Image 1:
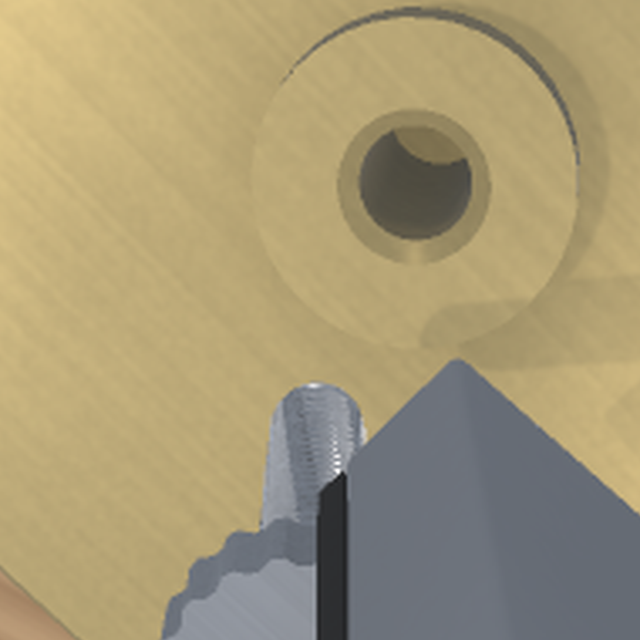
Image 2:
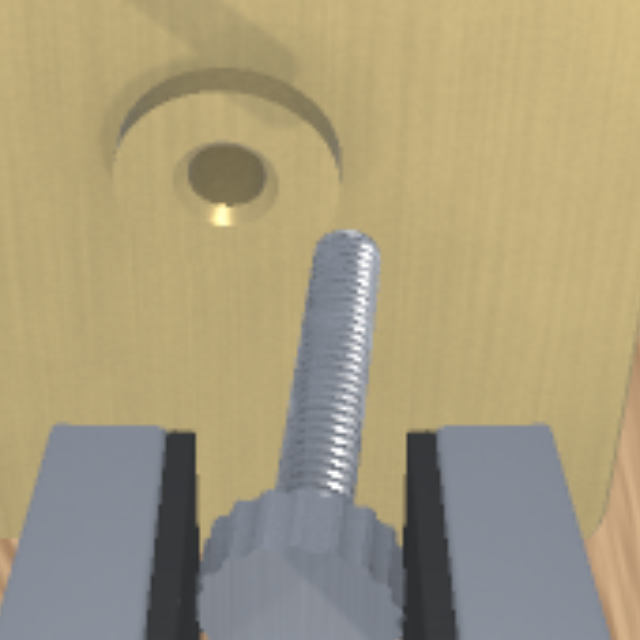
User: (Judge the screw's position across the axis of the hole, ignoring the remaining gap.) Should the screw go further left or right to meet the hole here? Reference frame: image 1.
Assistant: right
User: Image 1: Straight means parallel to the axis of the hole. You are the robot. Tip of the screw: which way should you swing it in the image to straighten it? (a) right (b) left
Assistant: a
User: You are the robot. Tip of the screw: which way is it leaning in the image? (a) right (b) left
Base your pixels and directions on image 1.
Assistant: b
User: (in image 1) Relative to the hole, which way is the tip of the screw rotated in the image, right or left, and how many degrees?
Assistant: Left, 5.2 degrees
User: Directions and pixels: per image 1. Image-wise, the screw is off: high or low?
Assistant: Low
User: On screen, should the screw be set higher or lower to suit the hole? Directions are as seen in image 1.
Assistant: higher
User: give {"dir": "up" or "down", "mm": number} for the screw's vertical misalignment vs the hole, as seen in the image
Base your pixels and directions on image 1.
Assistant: {"dir": "down", "mm": 11.6}
